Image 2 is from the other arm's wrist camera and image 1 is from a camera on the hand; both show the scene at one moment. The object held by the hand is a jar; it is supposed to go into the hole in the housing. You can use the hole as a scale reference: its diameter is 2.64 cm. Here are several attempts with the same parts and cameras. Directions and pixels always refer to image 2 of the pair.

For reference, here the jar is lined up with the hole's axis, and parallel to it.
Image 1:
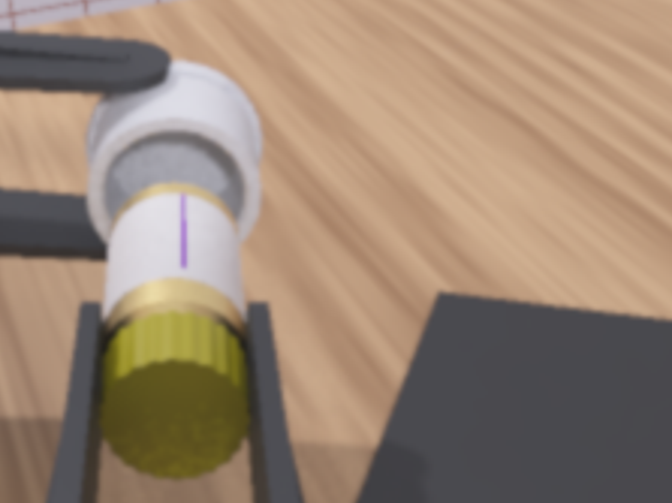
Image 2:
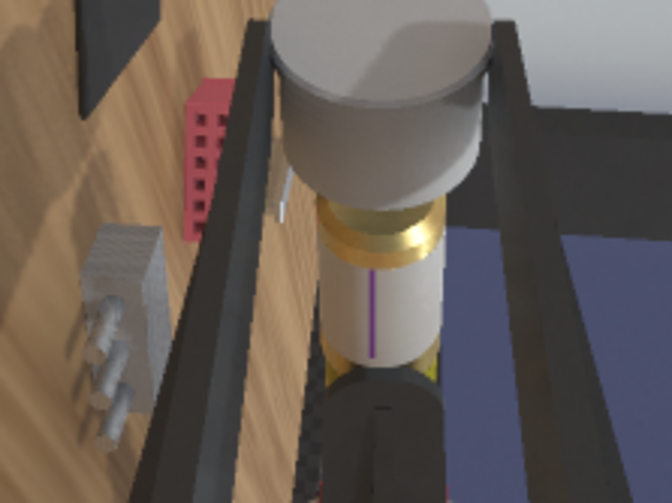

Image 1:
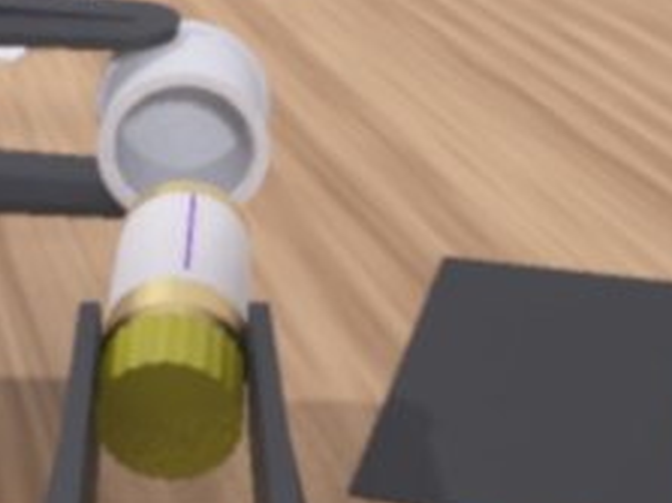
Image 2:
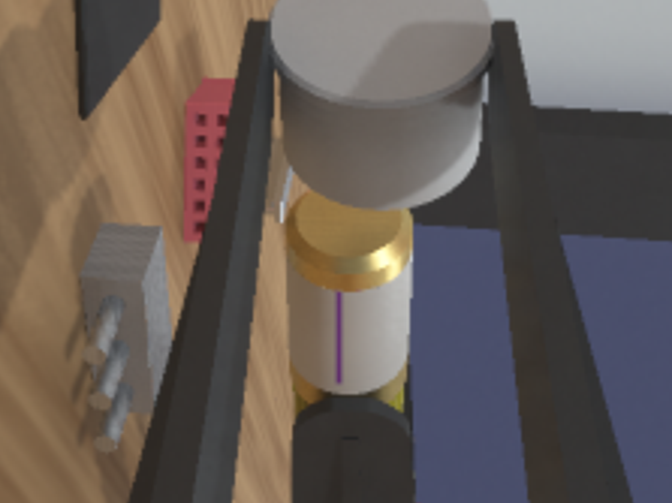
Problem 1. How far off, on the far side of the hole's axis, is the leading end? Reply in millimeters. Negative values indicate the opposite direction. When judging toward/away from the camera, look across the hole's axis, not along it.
0.5

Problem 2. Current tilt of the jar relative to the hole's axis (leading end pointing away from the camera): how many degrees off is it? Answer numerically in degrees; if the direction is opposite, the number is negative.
3.4

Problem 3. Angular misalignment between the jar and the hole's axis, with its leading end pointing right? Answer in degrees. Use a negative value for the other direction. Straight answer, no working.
0.9
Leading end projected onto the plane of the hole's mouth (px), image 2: (347, 132)

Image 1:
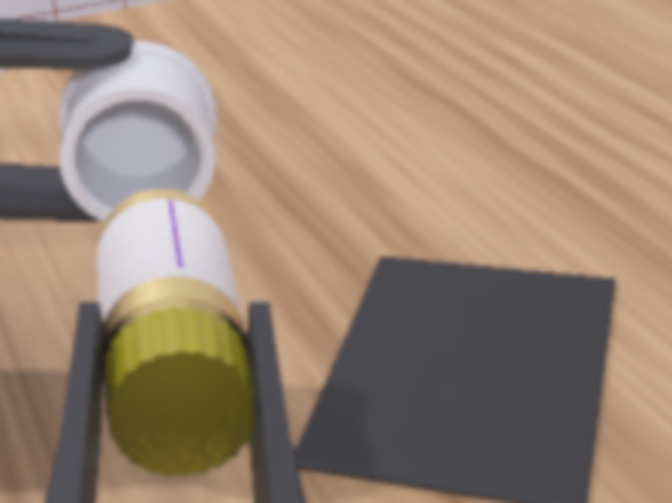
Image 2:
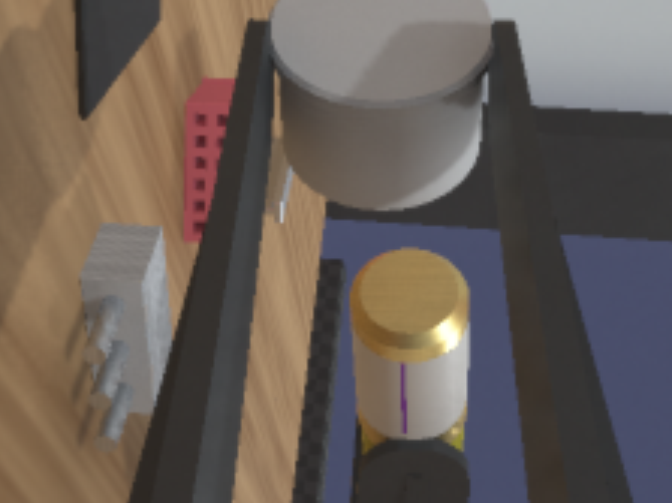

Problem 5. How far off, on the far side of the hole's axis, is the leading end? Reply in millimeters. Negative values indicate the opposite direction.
4.1

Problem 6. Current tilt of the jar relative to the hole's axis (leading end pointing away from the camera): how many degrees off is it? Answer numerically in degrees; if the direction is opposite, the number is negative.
-2.5

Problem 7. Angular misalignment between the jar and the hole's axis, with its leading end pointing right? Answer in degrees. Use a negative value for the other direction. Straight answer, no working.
-1.6
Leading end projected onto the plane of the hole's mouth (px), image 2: (412, 117)
